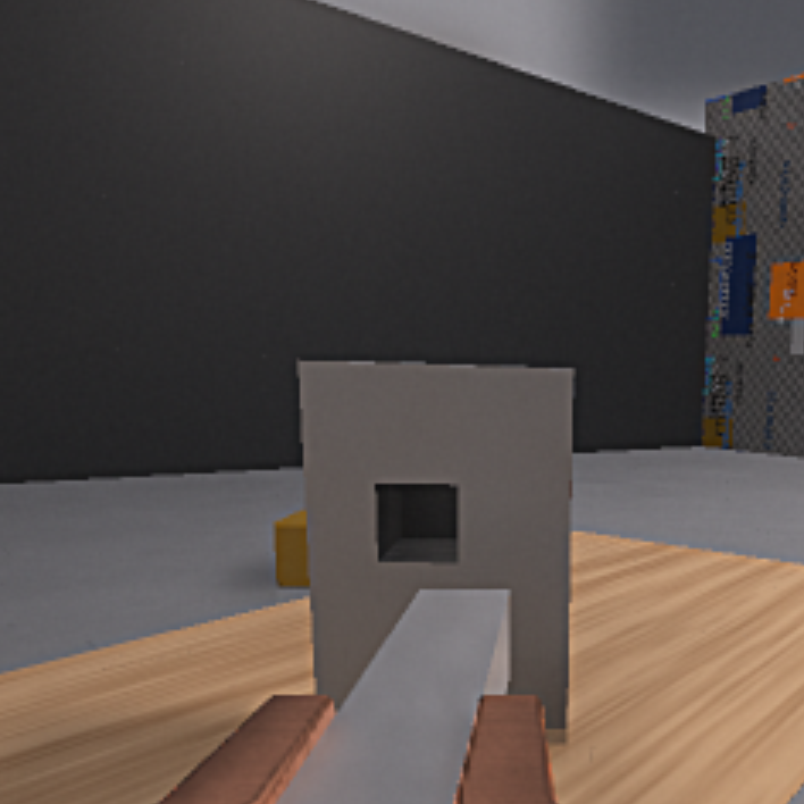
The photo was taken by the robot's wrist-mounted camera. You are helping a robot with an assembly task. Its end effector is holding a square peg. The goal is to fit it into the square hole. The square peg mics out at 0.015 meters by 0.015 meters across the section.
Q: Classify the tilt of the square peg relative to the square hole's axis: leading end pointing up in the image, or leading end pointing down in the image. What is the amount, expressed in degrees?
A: 0°
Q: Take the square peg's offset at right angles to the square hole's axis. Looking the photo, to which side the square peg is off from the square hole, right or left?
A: Right
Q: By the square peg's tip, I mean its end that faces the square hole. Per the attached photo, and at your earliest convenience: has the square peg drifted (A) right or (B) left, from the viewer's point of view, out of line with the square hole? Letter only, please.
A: A
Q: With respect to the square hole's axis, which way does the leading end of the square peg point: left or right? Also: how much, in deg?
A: 0°
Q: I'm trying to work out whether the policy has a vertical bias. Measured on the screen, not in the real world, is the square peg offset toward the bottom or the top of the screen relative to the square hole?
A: Bottom
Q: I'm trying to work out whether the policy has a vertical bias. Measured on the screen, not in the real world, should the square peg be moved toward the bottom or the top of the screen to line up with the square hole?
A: Top
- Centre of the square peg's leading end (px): (466, 631)
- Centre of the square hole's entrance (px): (417, 523)
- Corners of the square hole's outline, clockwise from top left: (375, 483), (457, 484), (458, 563), (377, 562)
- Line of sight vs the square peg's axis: 19°
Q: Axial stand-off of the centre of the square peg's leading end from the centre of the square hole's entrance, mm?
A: Unclear from nearly end-on: probably 9 to 27 mm. A look from the side would settle it.
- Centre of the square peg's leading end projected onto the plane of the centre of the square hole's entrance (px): (479, 595)
